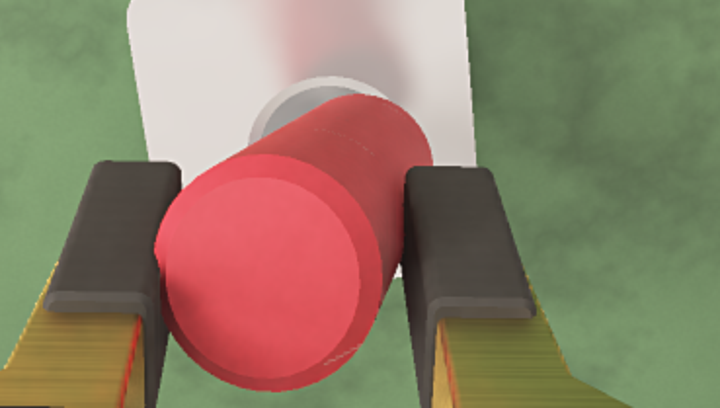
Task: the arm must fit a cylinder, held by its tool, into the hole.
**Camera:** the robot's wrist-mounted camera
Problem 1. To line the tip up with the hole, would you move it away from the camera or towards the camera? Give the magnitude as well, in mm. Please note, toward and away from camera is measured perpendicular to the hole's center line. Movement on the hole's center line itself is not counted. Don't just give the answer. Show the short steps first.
Tip at (361, 166), hole at (329, 152)
Gap along the axis ≈ 9.8 mm
Pushed straight in, it lands at (358, 132)
Its miss has a component of 17.5 px towards the camera
Scale that way ≈ 6.58 px/mm
Offset = 17.5 / 6.58 = 2.7 mm
=> 2.7 mm away
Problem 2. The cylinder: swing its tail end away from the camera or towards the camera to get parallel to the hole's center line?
away
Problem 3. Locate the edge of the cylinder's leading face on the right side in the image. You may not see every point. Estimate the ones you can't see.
(421, 163)
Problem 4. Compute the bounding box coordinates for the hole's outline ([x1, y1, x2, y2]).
[260, 88, 398, 213]
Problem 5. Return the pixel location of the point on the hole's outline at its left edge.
(260, 156)
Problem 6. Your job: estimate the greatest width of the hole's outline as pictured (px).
138
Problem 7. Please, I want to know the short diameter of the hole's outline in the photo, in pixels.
125
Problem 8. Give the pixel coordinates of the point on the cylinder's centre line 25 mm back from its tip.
(331, 199)
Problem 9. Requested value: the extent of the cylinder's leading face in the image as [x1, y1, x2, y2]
[302, 105, 422, 227]
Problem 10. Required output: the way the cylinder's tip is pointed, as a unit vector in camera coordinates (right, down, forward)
[0.17, 0.04, 0.98]
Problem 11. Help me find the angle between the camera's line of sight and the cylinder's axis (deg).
11
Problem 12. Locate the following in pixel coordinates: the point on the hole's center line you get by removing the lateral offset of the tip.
(330, 186)
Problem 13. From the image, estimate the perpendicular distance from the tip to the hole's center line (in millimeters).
4.9
